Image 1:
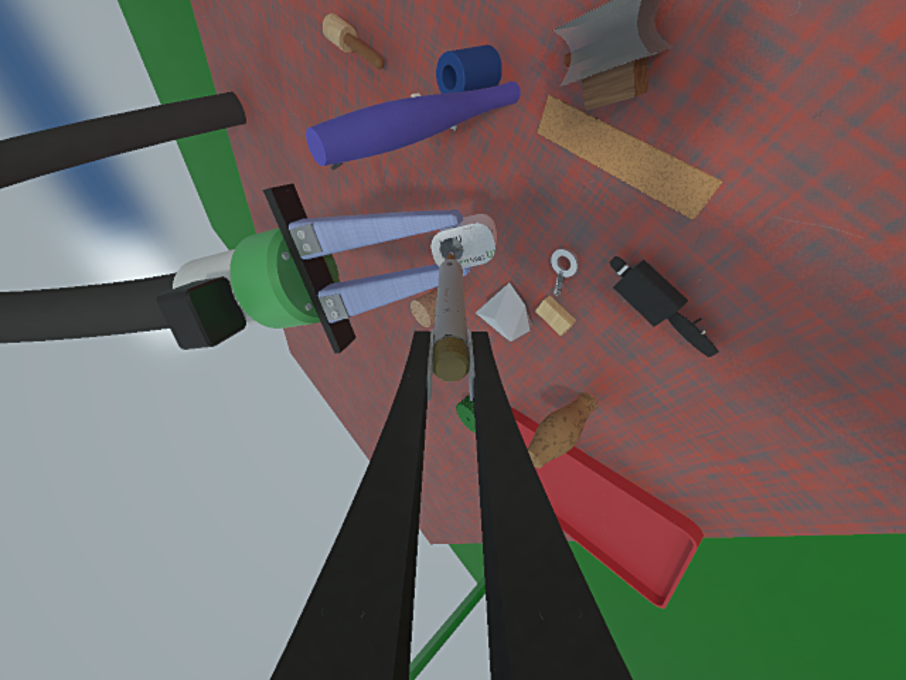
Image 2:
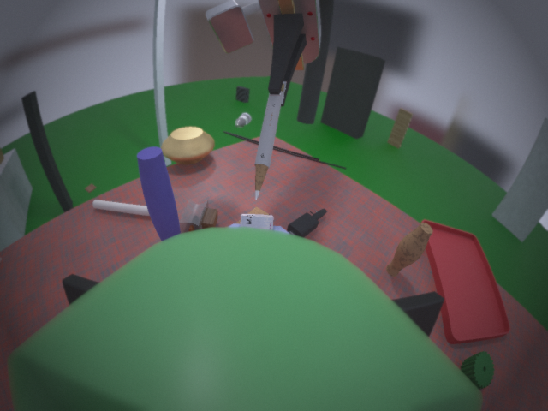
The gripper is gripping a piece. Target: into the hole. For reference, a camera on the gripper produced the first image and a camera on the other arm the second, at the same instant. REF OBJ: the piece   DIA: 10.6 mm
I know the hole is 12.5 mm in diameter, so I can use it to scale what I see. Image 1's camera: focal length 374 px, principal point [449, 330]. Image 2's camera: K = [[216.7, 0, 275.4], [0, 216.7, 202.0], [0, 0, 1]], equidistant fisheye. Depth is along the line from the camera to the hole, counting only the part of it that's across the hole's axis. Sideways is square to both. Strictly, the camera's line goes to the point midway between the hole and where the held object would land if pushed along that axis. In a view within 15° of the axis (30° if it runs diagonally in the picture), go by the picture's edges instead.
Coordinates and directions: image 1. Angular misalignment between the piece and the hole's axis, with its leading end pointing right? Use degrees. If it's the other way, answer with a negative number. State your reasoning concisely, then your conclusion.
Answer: Leading end at [450, 252]
50 mm back along its center line: [450, 296]
If it were straight, that would be at [432, 285]
The difference has a component of 21.1 px right
At about 2.6 px/mm, that's 21.1 / 2.6 = 8.1 mm
Its rear end leans asin(8.1 / 50) = 9° that way, so its leading end points left
Answer: -9
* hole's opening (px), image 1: [451, 249]
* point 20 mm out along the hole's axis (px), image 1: [445, 260]
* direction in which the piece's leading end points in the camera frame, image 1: [0.00, -0.52, 0.86]
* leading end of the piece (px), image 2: [256, 199]
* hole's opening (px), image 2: [256, 215]
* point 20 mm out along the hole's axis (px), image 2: [258, 185]
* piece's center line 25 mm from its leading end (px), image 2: [262, 164]
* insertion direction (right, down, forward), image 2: [-0.05, 1.00, -0.02]
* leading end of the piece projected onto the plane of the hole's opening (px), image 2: [255, 215]
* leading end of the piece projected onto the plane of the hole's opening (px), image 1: [453, 247]
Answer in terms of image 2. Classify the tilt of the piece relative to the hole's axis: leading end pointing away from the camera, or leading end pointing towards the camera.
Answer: towards
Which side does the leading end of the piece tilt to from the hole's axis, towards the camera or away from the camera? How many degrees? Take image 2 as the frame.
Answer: 6 degrees towards
